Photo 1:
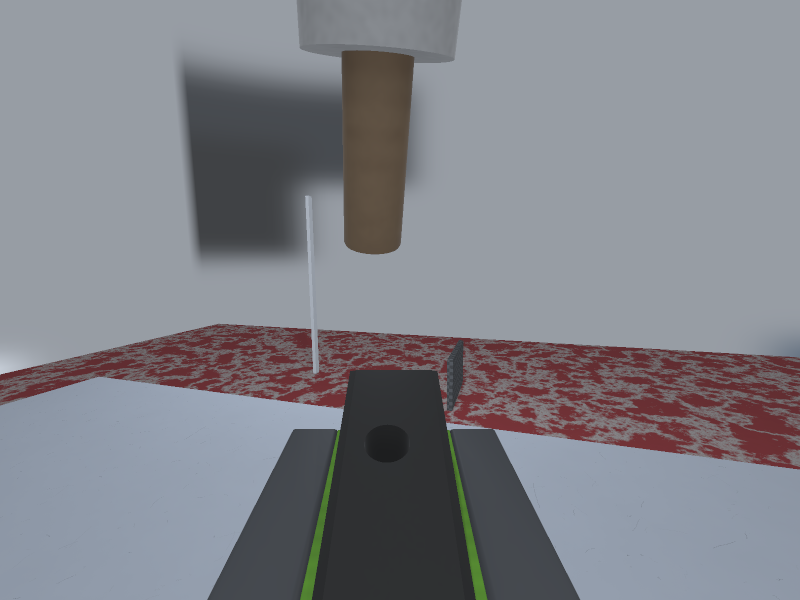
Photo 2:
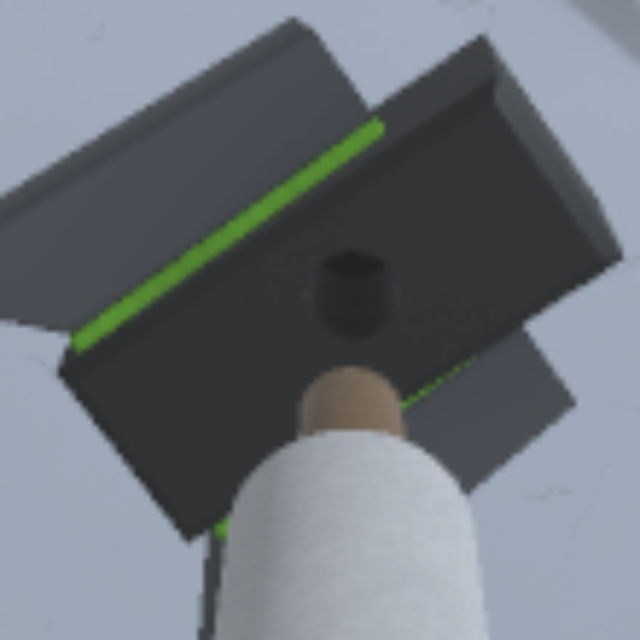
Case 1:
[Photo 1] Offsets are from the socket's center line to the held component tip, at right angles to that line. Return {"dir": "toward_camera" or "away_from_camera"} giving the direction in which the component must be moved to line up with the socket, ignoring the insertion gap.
{"dir": "toward_camera"}

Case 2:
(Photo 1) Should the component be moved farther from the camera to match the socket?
No

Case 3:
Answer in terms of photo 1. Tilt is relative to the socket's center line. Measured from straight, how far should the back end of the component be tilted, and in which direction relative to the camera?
2.1°, away from the camera

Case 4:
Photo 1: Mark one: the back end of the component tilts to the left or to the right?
right

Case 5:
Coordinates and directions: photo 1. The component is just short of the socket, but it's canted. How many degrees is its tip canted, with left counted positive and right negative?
+3.3°

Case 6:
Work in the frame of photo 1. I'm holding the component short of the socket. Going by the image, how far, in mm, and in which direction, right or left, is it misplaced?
1.3 mm, left

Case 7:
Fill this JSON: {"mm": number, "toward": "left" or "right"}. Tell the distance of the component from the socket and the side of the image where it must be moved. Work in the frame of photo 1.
{"mm": 1.3, "toward": "right"}

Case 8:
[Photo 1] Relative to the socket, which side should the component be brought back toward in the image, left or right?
Right
